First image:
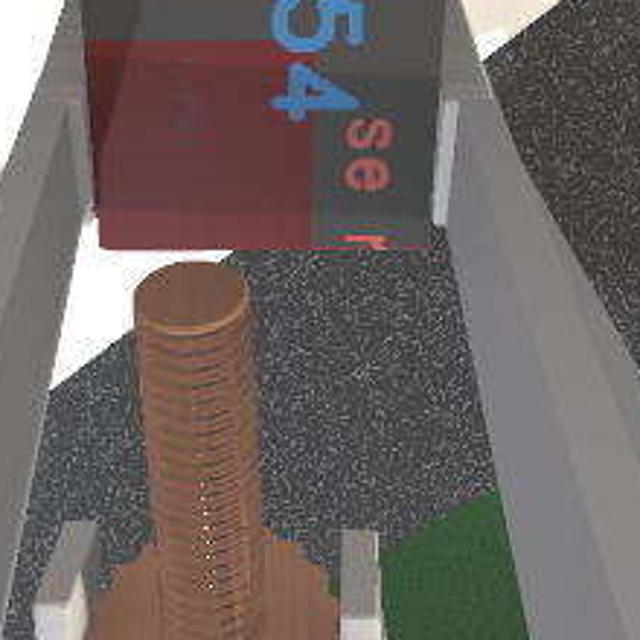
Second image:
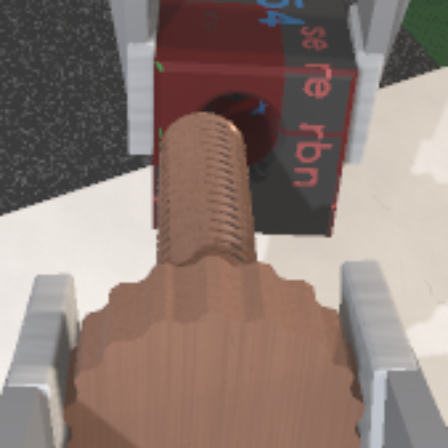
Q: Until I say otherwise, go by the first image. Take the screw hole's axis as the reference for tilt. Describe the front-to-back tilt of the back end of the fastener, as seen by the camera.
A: Leaning toward the camera
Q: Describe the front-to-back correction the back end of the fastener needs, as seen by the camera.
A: Leaning away from the camera
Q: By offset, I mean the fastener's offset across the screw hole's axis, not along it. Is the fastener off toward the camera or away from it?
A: toward
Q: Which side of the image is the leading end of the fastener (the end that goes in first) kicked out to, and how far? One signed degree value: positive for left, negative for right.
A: 2°
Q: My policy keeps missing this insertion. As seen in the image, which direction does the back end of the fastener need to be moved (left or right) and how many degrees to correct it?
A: Left, 2 degrees
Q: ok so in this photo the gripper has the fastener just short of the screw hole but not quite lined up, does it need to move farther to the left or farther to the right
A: farther to the right
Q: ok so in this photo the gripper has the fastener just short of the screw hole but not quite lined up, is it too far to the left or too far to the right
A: too far to the left
